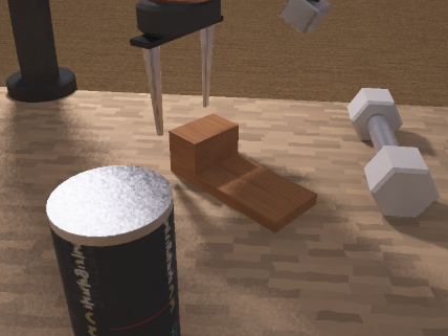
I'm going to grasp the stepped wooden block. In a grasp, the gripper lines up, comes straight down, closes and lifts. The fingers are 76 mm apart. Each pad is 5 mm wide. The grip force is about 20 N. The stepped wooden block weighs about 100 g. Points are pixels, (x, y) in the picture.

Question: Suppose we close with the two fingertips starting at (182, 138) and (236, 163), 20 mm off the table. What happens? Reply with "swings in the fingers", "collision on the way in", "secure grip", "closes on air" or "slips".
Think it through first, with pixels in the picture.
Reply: Way in: clear.
The fingers overlap it by 27 mm from their tips.
Width at the pads: 38 mm
Once gripped, the pads press on it head-on.
Weight: about 100 g
Center of mass: (223, 164), 29 mm horizontally from the middle of where it's gripped
The pads can hold that.
Answer: secure grip
